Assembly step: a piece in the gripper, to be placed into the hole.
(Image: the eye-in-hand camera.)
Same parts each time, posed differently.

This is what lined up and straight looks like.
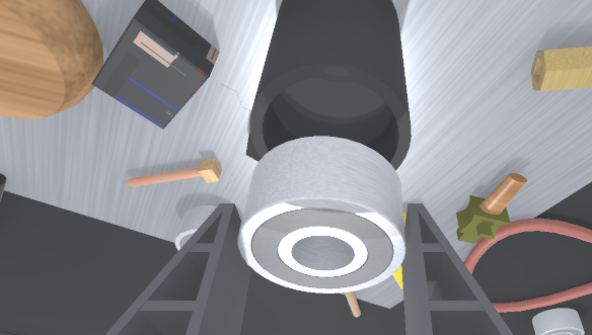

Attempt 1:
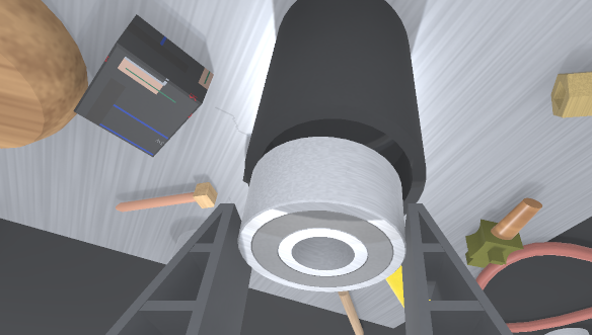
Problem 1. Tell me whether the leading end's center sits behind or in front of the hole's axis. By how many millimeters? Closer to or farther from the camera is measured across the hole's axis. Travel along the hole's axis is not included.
behind, 1.2 mm
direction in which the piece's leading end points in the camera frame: [0.00, -0.83, 0.56]

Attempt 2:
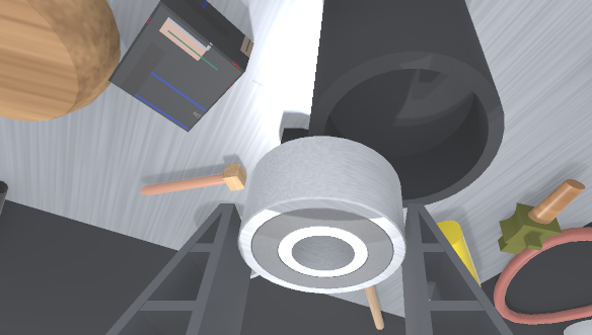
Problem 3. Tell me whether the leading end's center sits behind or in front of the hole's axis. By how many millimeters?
behind, 10.5 mm
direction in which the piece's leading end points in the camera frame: [-0.01, -0.81, 0.59]

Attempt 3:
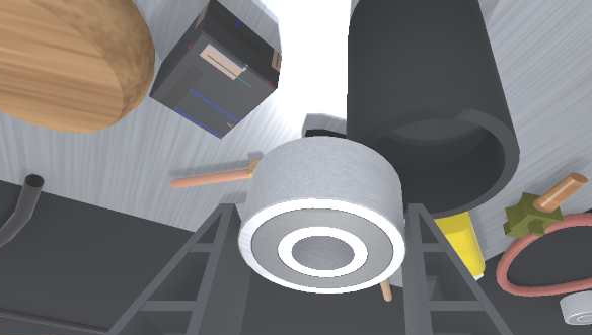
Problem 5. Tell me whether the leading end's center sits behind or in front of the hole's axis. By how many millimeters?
in front, 3.3 mm
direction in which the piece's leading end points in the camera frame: [0.00, -0.81, 0.59]

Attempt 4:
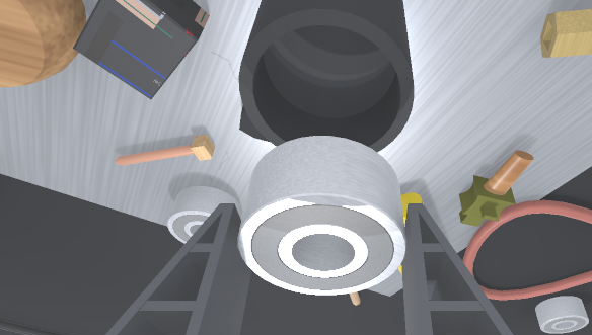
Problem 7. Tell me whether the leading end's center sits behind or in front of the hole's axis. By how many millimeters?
behind, 10.7 mm
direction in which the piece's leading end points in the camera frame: [-0.02, -0.79, 0.62]

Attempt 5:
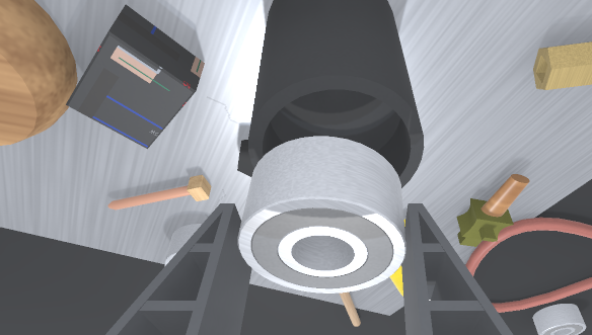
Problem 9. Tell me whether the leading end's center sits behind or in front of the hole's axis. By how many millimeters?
behind, 3.1 mm
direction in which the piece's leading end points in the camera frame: [0.00, -0.81, 0.59]

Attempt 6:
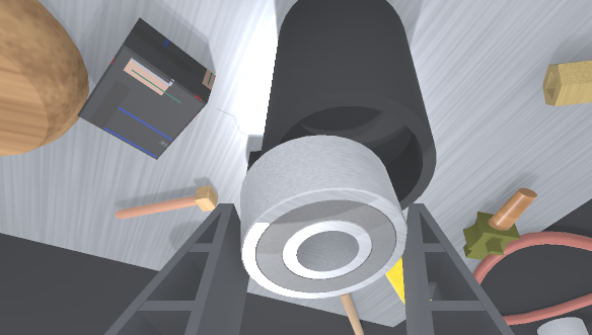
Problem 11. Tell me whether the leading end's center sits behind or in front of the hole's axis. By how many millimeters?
behind, 2.4 mm
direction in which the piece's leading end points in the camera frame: [-0.20, -0.75, 0.63]

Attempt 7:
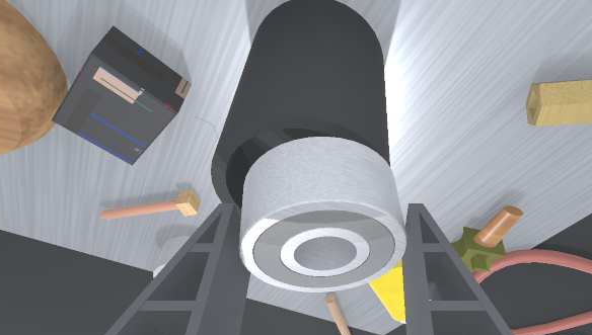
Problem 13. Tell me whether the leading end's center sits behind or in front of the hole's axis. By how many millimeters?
in front, 1.6 mm
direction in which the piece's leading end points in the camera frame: [-0.11, -0.82, 0.56]
